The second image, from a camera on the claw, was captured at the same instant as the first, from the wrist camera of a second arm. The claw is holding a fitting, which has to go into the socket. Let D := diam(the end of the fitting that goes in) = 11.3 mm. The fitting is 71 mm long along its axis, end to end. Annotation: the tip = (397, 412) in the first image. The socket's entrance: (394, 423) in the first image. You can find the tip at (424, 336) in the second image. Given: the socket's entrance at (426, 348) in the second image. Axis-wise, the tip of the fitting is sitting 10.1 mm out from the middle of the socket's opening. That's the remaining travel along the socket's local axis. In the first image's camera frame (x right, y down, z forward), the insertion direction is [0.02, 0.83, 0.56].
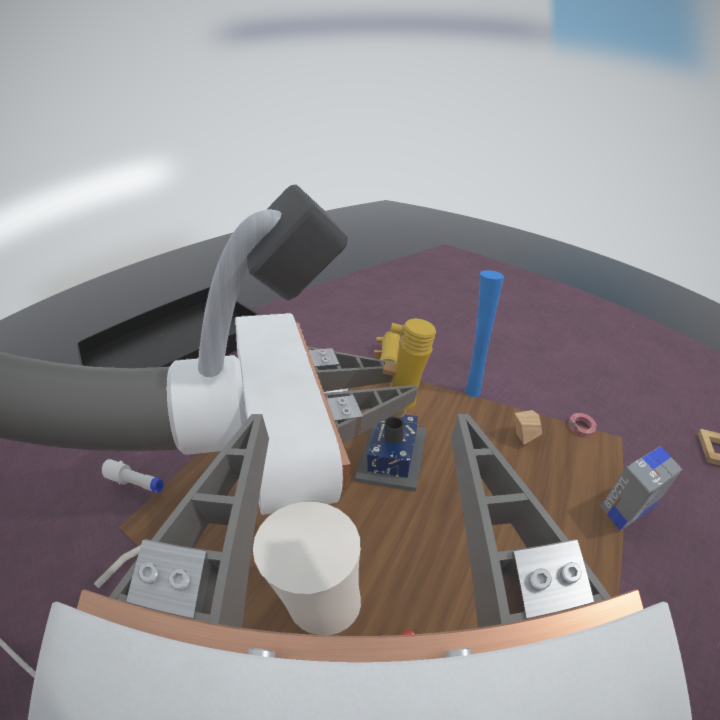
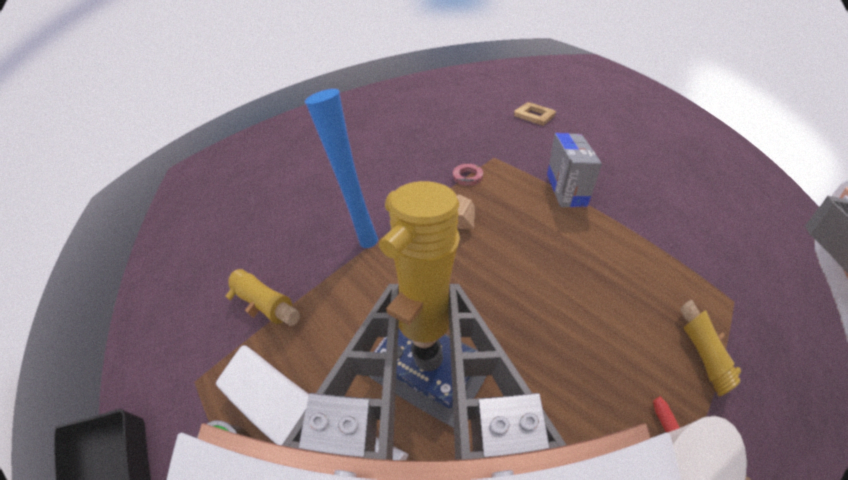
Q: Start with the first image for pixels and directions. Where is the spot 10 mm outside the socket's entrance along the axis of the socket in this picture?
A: (394, 412)
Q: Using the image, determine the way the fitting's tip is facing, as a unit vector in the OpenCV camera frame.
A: [-0.14, 0.79, 0.60]
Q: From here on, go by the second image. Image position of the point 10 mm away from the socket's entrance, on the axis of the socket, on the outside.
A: (424, 340)
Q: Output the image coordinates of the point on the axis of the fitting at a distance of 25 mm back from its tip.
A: (424, 303)
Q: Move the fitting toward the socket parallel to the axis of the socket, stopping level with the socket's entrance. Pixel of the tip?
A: (426, 345)
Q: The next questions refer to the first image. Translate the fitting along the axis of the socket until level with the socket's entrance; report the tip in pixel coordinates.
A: (396, 422)
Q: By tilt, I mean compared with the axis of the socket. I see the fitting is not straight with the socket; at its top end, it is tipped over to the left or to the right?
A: It is tipped to the right.
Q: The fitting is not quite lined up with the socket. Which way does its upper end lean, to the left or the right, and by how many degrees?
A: To the right, 9°
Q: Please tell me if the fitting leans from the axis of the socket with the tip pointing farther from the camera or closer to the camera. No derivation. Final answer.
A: farther
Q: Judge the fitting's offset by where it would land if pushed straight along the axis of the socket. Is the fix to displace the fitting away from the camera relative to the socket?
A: No
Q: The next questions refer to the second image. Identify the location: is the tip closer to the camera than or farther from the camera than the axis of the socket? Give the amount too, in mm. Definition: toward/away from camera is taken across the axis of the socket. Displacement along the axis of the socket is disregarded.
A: 2 mm farther
